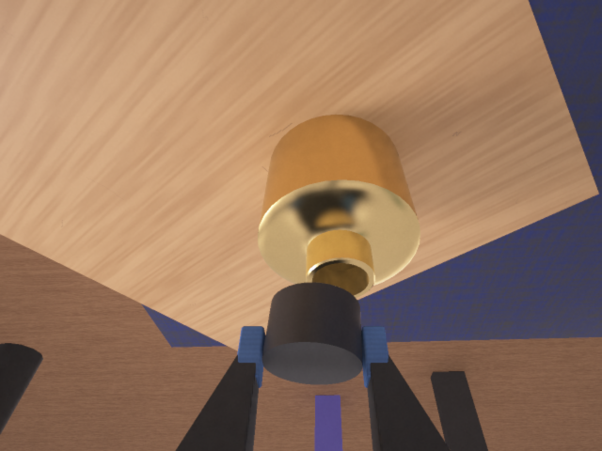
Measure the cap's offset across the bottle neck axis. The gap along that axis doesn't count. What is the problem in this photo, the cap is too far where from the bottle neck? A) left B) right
A

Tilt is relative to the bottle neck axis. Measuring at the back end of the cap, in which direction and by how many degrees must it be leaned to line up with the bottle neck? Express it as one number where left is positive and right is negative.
-3°

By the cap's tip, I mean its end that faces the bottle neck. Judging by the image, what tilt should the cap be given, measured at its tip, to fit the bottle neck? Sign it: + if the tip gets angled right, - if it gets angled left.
-3°

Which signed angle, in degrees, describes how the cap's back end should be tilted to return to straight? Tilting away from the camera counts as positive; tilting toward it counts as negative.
-2°

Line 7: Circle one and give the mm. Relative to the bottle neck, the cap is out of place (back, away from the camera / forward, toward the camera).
Forward, toward the camera, 3.5 mm

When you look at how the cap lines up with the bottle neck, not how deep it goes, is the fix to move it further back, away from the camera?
Yes
